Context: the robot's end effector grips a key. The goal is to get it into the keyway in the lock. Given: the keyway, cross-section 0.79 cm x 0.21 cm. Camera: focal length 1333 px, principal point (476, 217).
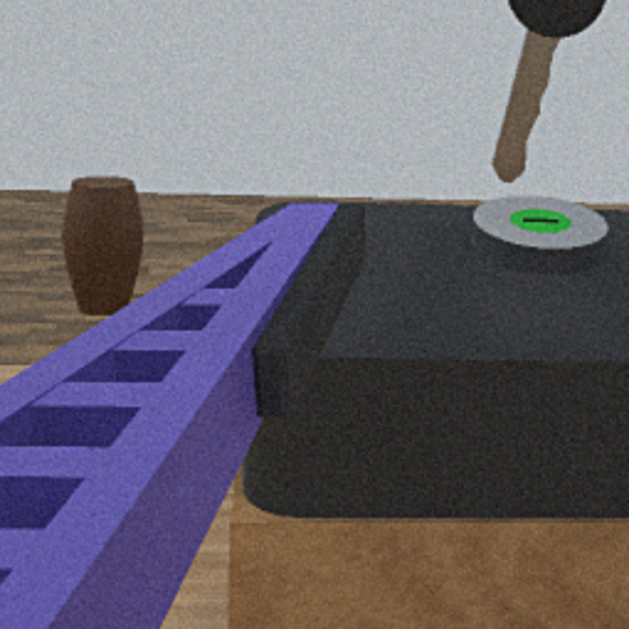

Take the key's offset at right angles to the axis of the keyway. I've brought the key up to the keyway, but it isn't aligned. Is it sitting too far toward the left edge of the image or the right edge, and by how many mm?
The left edge, 8.5 mm
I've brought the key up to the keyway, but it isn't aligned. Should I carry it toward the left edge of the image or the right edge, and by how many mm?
The right edge, 8.5 mm
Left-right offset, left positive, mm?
8.5 mm
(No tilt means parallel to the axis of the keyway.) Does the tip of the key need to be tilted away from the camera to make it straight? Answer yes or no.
yes
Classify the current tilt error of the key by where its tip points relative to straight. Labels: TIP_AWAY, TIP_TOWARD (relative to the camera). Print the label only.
TIP_TOWARD
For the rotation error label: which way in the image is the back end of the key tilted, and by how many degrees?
Right, 9°
